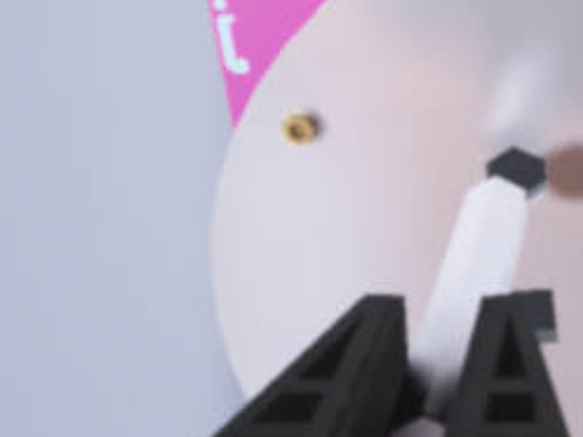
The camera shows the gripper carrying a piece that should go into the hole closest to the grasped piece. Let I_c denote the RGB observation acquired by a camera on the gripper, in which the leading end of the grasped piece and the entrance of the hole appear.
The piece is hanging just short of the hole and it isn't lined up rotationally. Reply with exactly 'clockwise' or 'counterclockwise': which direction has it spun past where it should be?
clockwise
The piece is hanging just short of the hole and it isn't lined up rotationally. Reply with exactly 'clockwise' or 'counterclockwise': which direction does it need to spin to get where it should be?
counterclockwise
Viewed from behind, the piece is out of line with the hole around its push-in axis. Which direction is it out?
Clockwise
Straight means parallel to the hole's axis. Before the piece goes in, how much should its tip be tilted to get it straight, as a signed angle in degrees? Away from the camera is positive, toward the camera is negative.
+3°
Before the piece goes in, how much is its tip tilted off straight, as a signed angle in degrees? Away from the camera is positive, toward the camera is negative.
-3°
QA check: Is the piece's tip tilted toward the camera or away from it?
The tip is tilted 3° toward the camera.
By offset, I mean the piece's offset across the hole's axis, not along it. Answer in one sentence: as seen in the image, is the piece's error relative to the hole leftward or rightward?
Its error is leftward.
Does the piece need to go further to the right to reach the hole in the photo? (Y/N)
Y
